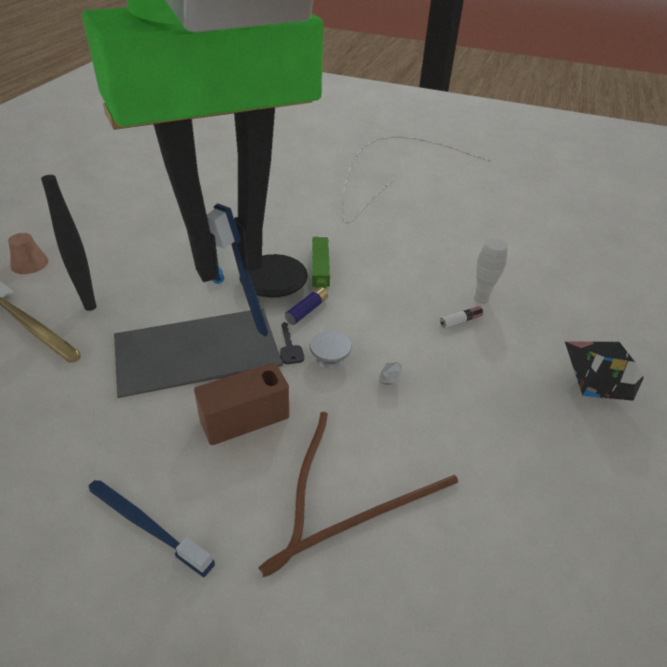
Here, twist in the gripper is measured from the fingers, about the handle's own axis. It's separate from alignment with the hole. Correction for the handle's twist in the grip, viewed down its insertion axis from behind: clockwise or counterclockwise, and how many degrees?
Clockwise 25°
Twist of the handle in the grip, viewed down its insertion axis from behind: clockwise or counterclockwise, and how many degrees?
Counterclockwise 25°
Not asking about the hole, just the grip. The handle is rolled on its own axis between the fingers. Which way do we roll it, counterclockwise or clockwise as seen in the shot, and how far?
Clockwise, 25°
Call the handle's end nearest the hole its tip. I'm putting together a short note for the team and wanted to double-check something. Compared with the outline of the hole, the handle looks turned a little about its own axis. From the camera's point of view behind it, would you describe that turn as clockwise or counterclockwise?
Counterclockwise
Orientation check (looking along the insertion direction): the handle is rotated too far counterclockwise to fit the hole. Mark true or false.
True
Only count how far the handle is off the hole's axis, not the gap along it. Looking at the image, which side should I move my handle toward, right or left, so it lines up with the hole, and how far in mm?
Right, 2.6 mm
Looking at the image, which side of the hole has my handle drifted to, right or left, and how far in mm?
Left, 2.6 mm
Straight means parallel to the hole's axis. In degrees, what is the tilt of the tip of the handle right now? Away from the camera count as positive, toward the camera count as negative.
+3°
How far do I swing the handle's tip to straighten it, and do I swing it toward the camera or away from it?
3°, toward the camera
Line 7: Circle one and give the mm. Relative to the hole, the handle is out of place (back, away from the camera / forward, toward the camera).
Back, away from the camera, 6.7 mm
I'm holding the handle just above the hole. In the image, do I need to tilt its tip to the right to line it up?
No
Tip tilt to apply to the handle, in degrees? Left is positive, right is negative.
+10°
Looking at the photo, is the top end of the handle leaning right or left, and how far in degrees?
Left, 10°
